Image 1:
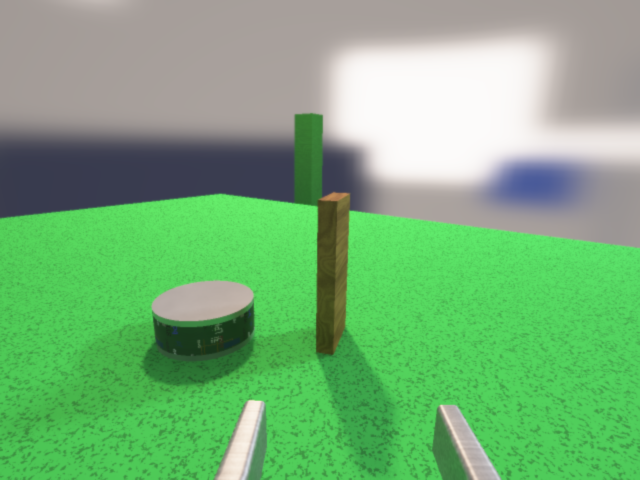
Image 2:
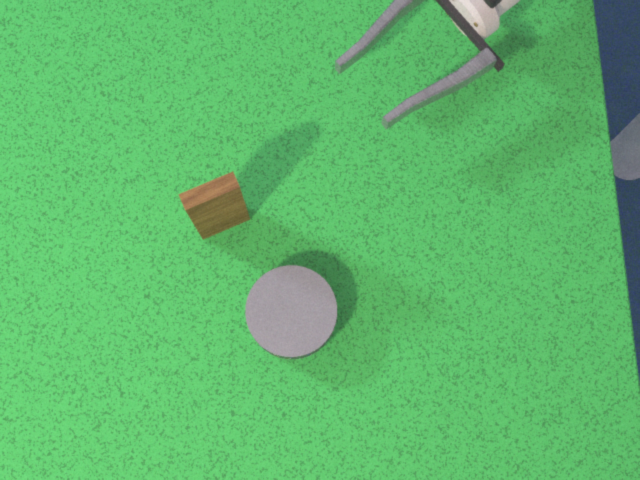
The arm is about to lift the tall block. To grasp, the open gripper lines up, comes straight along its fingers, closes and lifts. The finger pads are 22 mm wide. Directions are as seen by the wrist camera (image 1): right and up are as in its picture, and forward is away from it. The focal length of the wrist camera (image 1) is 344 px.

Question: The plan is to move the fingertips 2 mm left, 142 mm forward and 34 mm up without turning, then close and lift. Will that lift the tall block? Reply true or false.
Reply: false
